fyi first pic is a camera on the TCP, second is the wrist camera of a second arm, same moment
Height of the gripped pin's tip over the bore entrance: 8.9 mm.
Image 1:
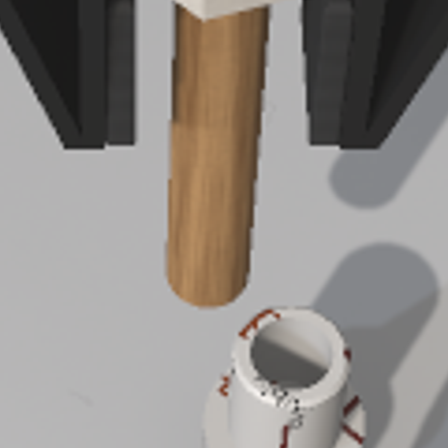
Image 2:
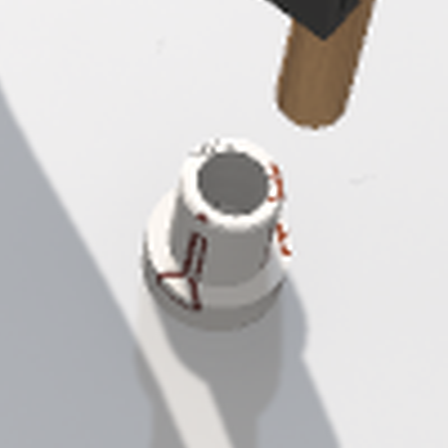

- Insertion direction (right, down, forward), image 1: [0.00, 0.63, 0.78]
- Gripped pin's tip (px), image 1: [207, 272]
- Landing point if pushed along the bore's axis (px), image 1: [204, 331]
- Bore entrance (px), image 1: [291, 353]
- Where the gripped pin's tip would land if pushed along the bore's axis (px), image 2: [297, 146]
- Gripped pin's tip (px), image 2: [311, 97]
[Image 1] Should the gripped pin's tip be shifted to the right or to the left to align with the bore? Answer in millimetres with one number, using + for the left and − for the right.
-7
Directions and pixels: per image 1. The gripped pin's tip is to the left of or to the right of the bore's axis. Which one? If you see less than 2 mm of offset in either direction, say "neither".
Left
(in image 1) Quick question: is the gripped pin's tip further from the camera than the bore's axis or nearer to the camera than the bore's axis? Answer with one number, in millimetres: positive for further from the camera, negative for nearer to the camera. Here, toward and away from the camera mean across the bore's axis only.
1
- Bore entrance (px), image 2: [233, 183]
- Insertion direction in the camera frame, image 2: [-0.06, 0.62, 0.78]
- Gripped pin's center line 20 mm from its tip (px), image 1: [215, 126]
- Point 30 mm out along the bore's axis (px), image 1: [315, 138]
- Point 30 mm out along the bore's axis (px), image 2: [277, 7]
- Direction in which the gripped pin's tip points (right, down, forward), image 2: [-0.05, 0.63, 0.77]
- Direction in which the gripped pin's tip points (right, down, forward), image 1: [0.00, 0.62, 0.79]
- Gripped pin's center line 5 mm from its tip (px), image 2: [318, 67]
